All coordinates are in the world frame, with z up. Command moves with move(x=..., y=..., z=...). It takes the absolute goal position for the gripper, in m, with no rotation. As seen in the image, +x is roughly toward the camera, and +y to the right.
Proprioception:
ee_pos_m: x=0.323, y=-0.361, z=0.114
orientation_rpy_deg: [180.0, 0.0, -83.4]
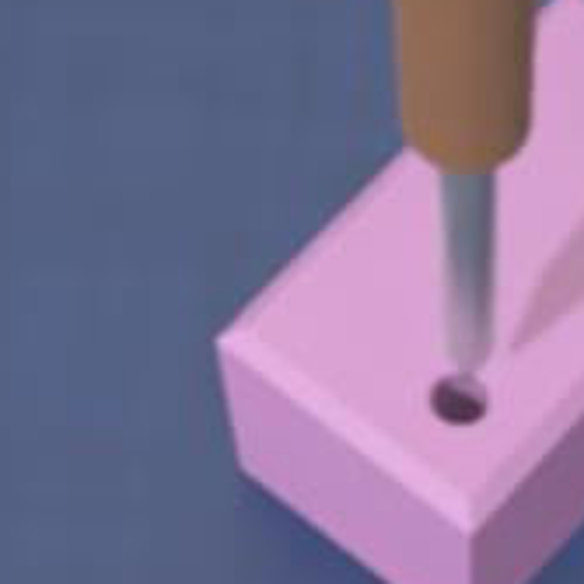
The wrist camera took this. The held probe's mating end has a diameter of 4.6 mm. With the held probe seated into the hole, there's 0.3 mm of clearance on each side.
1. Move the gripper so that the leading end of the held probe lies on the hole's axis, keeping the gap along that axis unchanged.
move(x=0.322, y=-0.362, z=0.114)
